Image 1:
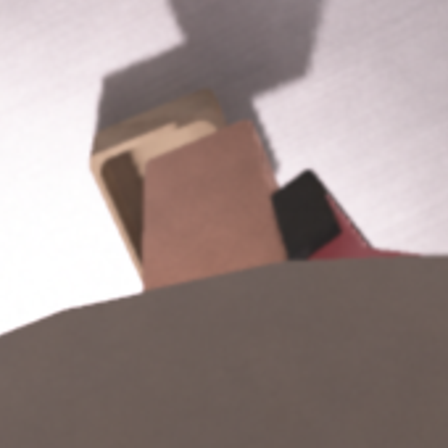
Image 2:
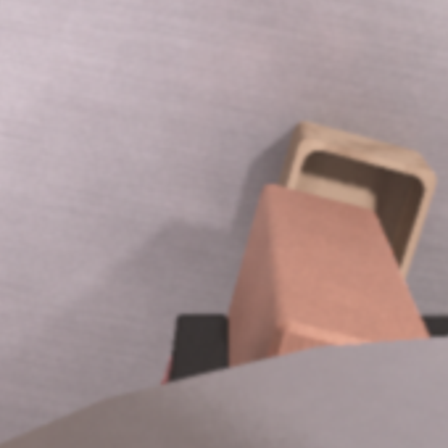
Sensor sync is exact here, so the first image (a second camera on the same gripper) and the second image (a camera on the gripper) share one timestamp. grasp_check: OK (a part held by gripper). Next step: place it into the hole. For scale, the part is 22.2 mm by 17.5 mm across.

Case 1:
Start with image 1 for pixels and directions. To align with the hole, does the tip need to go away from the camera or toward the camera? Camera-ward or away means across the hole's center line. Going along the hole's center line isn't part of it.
Away
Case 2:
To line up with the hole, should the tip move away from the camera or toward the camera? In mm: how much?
5 mm away
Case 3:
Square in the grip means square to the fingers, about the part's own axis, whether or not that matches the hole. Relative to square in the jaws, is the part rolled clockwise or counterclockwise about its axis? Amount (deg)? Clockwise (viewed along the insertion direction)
14° clockwise
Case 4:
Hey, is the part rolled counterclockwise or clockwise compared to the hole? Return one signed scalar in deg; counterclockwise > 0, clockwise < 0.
+1
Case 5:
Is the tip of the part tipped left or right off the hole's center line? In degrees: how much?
0°
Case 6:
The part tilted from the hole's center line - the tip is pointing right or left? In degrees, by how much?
0°
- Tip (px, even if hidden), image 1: (224, 203)
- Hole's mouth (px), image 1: (182, 208)
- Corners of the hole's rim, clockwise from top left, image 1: (94, 163), (211, 115), (268, 252), (154, 297)
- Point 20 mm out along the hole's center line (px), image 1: (185, 249)
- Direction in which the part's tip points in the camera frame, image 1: [0.01, -0.25, 0.97]
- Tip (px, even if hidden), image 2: (300, 264)
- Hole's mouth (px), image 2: (345, 235)
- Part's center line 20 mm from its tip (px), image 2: (308, 307)
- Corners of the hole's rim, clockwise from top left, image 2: (307, 145), (429, 179), (383, 322), (264, 291)
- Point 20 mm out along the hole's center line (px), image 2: (357, 272)
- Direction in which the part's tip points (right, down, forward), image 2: [0.01, -0.25, 0.97]
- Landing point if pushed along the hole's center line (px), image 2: (296, 238)
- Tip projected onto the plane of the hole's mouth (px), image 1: (219, 176)
